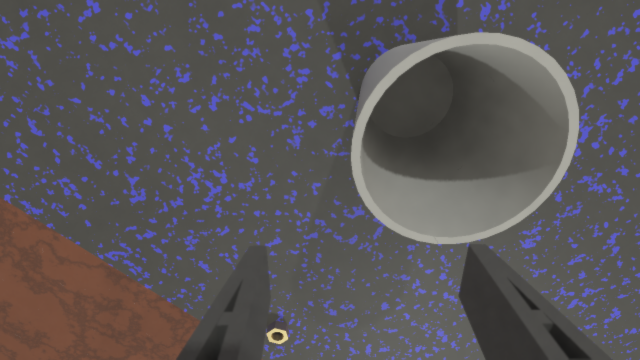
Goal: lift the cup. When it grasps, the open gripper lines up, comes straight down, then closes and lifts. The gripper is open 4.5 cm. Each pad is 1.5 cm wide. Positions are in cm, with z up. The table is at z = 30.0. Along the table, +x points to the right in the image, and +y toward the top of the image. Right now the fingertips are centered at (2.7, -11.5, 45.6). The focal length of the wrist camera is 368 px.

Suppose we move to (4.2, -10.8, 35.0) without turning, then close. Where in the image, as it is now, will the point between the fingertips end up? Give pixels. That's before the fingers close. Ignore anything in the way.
(372, 117)

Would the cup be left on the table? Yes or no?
No

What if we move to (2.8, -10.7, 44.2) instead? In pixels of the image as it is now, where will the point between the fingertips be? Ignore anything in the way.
(362, 215)

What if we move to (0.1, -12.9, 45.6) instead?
(256, 318)
